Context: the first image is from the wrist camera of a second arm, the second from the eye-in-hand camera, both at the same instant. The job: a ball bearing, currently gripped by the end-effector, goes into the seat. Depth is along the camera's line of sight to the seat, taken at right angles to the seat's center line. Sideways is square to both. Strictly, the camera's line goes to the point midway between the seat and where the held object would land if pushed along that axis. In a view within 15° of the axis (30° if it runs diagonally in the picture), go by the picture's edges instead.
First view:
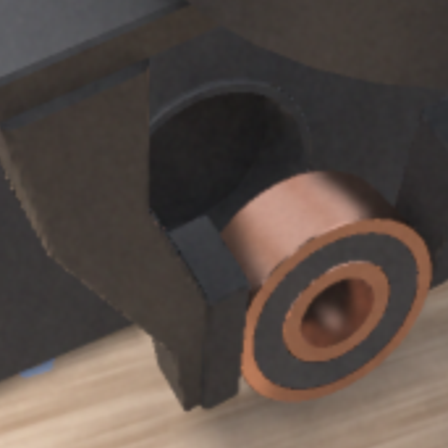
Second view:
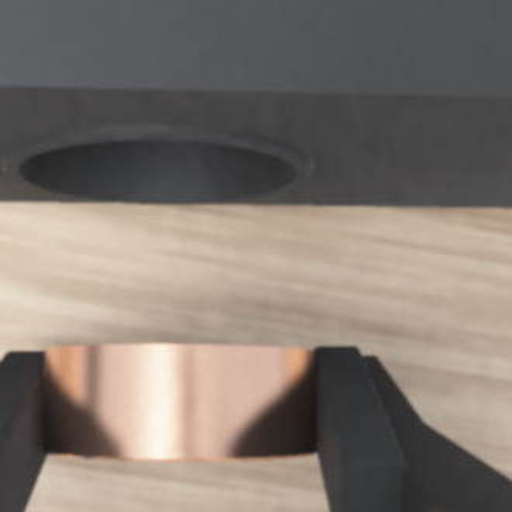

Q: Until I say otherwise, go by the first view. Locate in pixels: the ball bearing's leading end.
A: [295, 263]
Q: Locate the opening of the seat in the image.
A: [213, 183]
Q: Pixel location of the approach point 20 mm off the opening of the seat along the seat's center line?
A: [271, 251]
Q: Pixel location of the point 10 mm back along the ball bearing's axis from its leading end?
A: [327, 301]
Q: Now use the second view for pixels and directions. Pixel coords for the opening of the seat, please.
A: [158, 175]
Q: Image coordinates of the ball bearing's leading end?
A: [181, 351]
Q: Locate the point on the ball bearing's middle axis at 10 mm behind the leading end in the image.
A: [181, 430]
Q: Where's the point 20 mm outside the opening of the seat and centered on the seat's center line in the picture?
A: [158, 333]
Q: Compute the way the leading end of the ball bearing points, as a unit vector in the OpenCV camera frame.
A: [0.01, -1.00, 0.05]
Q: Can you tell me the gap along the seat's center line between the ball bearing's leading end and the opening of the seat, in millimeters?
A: 22
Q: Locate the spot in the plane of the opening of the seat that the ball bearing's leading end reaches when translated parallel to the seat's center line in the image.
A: [181, 180]
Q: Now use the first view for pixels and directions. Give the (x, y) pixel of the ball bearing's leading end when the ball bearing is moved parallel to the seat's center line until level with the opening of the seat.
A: [230, 188]
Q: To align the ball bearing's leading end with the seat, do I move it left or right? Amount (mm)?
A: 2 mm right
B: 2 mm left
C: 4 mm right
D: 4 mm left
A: B
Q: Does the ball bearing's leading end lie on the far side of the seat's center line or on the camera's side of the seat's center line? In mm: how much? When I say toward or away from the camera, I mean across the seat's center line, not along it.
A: 3 mm to the far side
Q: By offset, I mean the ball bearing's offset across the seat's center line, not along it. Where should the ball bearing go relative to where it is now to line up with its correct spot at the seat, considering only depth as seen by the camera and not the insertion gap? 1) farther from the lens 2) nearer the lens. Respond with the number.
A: 2
